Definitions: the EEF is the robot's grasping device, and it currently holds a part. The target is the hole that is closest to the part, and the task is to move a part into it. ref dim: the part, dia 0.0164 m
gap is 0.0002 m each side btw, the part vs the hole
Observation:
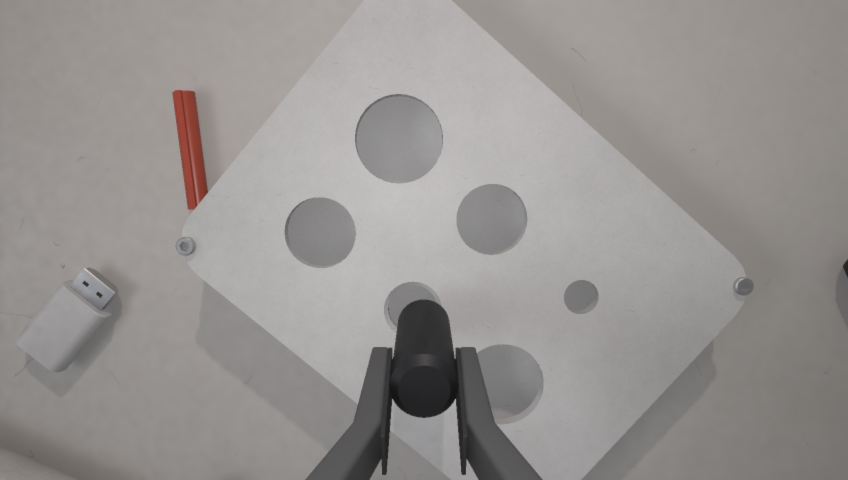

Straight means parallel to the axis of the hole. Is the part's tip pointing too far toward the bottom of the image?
No

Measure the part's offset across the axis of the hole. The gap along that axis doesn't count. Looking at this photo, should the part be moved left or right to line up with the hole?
It should be moved left.

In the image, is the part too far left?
No

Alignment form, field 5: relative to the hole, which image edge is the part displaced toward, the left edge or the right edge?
Right edge

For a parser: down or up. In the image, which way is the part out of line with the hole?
down

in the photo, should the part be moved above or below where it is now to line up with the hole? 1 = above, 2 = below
1
